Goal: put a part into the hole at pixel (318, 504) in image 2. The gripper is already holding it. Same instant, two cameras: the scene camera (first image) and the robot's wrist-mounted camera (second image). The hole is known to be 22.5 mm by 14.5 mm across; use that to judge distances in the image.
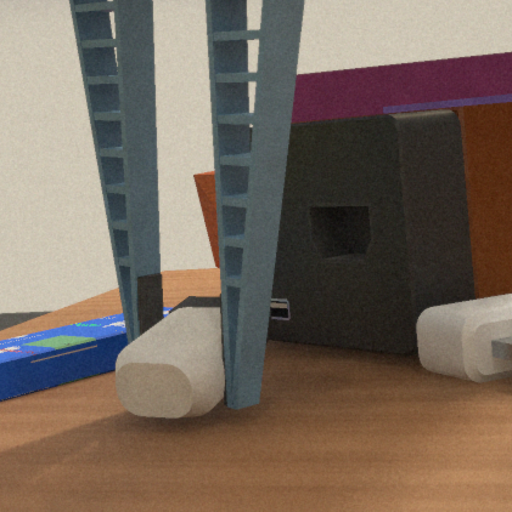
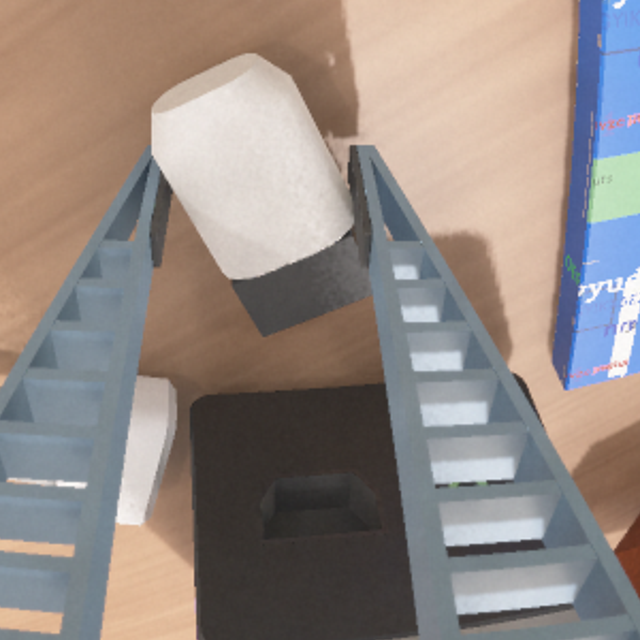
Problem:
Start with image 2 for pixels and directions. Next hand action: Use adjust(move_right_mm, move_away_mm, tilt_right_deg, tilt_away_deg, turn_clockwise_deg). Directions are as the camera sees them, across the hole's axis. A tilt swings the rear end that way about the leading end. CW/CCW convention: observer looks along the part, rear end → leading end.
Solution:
adjust(2.6, -17.8, 27, -5, -5)
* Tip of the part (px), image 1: (232, 323)
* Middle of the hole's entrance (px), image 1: (340, 233)
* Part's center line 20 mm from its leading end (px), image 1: (199, 351)
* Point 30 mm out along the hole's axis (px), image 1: (256, 247)
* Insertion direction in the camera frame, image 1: [0.78, -0.09, 0.62]
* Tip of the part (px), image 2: (320, 293)
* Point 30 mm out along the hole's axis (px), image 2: (327, 404)
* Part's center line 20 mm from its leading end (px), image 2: (270, 204)
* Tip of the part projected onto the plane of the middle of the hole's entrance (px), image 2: (311, 435)
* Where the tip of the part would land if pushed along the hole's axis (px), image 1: (344, 298)
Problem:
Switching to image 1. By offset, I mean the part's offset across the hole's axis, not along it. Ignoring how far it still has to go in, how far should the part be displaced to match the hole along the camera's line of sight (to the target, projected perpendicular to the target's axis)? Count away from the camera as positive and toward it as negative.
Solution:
-3.5 mm
